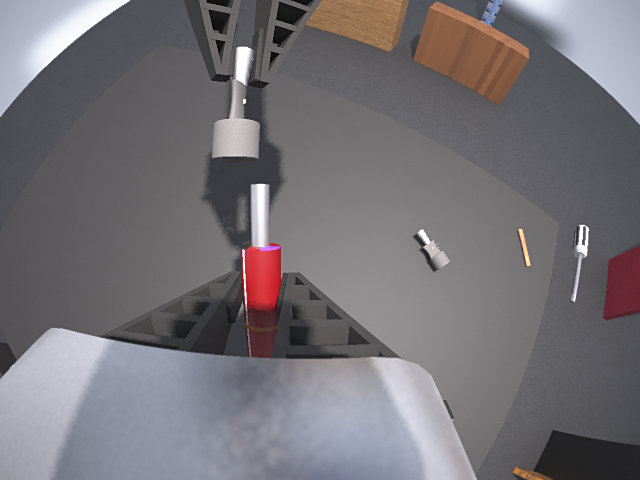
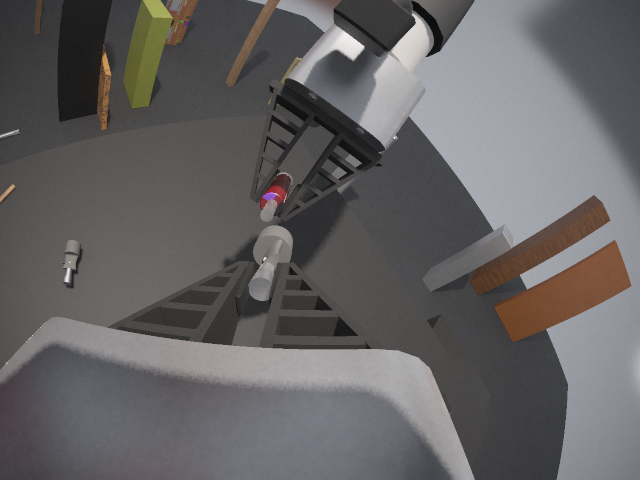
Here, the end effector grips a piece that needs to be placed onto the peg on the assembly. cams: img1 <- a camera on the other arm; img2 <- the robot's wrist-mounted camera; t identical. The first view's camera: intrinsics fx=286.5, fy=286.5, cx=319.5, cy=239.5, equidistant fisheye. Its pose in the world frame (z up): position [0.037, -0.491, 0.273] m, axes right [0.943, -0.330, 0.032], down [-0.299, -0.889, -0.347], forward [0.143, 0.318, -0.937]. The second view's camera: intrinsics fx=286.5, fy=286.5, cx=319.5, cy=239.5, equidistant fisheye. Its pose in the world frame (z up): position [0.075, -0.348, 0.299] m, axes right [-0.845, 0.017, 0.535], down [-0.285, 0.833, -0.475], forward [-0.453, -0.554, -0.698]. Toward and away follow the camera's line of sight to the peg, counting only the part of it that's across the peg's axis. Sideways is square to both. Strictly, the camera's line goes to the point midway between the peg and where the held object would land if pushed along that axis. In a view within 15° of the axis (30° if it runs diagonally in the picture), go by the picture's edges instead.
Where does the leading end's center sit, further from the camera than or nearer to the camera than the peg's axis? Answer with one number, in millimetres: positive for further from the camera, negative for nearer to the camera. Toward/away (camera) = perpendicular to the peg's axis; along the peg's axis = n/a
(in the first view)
8

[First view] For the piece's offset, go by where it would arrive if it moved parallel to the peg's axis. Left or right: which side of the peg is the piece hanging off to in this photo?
left

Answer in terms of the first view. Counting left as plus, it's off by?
9 mm
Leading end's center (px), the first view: (235, 159)
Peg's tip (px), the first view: (260, 184)
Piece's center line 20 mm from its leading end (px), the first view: (237, 107)
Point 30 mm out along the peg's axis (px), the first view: (262, 100)
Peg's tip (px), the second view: (266, 215)
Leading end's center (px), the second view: (275, 241)
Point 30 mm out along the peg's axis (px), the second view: (256, 237)
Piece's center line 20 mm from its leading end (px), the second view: (270, 259)
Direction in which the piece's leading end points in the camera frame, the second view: [-0.02, -0.37, 0.93]
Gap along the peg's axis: 10 mm
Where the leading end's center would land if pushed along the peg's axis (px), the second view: (277, 234)
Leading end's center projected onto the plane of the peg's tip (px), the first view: (234, 185)

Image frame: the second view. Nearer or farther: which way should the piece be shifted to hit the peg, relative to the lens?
Nearer

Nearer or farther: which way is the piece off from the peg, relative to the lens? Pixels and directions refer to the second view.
Farther

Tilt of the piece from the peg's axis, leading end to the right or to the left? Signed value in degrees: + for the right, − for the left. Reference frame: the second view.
0
